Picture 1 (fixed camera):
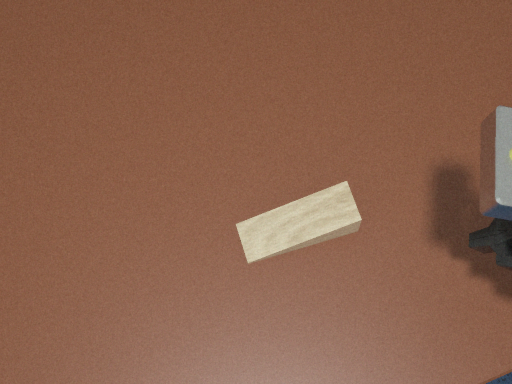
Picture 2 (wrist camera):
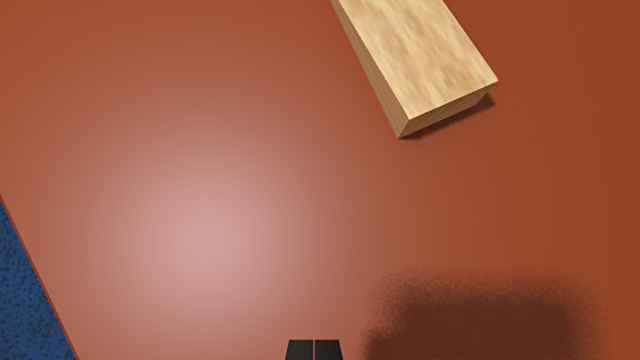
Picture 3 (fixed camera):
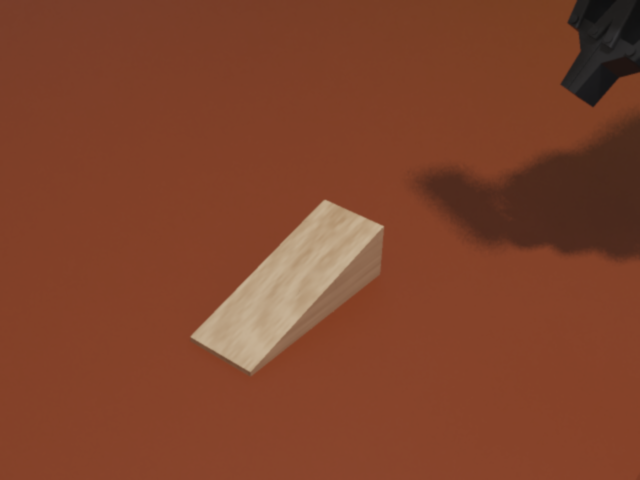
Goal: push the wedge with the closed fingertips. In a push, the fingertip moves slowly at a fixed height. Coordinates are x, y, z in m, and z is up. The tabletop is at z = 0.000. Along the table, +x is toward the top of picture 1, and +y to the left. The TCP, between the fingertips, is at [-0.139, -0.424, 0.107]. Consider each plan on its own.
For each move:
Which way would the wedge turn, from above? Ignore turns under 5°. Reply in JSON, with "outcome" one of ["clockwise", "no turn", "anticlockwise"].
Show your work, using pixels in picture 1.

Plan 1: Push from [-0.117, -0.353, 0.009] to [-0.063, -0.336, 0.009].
Center of mass: [312, 219]
Path: [365, 254] to [344, 197]
Looking along the push, its line passes 0.035 m right of the center of mass.
Pushing on the right turns it counterclockwise.
Answer: {"outcome": "anticlockwise"}

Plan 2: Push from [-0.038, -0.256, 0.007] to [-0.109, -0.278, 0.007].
Center of mass: [312, 219]
Path: [257, 174] to [281, 246]
Looking along the push, its line passes 0.034 m right of the center of mass.
Pushing on the right turns it counterclockwise.
Answer: {"outcome": "anticlockwise"}

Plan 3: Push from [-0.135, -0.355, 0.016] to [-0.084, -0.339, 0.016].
Center of mass: [312, 219]
Path: [369, 271] to [348, 216]
Looking along the push, its line passes 0.032 m right of the center of mass.
Pushing on the right turns it counterclockwise.
Answer: {"outcome": "anticlockwise"}

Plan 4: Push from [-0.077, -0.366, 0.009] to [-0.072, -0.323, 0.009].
Center of mass: [312, 219]
Path: [377, 211] to [330, 206]
Looking along the push, its line passes 0.015 m right of the center of mass.
Pushing on the right turns it counterclockwise.
Answer: {"outcome": "anticlockwise"}

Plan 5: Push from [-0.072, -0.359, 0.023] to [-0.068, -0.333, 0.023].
Center of mass: [312, 219]
Path: [370, 200] to [342, 197]
Looking along the push, its line passes 0.021 m right of the center of mass.
Pushing on the right turns it counterclockwise.
Answer: {"outcome": "anticlockwise"}
